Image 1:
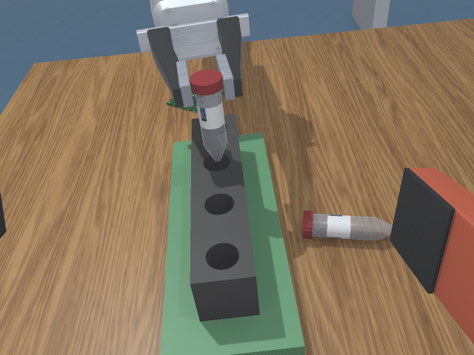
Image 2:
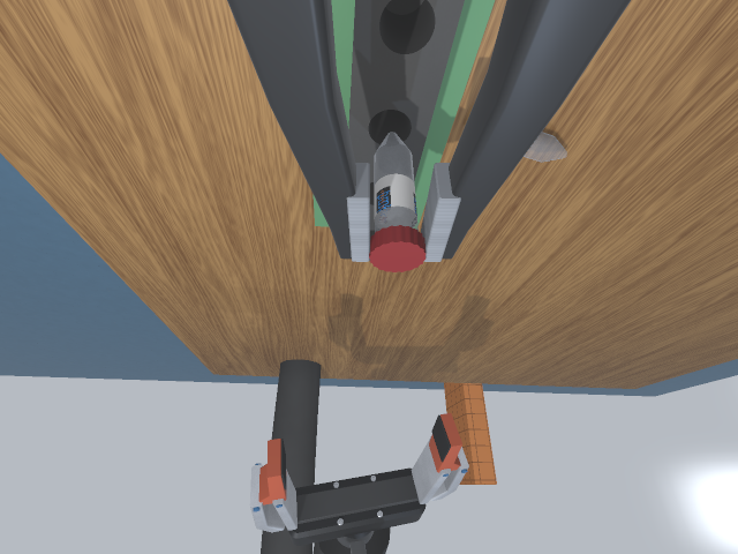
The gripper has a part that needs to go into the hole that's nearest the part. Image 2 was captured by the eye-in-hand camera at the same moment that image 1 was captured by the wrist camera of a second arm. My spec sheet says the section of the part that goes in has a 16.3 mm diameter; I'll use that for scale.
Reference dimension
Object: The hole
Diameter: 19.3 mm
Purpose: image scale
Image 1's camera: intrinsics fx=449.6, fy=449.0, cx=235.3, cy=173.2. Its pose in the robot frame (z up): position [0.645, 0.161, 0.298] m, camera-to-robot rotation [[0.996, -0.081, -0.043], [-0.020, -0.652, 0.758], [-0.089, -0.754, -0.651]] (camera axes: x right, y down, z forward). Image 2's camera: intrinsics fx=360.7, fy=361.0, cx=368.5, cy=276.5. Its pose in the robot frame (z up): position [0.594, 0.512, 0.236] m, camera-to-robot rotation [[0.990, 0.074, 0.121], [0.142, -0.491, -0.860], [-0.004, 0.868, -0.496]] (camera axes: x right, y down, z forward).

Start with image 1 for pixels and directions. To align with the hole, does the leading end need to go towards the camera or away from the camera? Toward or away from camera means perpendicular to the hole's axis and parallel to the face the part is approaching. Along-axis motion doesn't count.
Away
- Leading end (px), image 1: (217, 159)
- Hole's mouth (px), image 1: (216, 162)
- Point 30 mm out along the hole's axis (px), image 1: (211, 127)
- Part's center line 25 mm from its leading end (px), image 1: (213, 130)
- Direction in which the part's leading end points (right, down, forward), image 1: [0.09, 0.75, 0.65]
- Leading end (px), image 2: (391, 135)
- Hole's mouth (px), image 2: (389, 128)
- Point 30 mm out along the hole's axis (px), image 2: (391, 178)
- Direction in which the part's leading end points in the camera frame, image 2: [0.00, -0.87, 0.50]
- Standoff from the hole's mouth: 3.0 mm
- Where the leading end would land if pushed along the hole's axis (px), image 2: (391, 131)
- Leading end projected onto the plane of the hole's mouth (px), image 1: (218, 163)
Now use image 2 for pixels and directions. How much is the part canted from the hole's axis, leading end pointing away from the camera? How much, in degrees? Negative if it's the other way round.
0.0
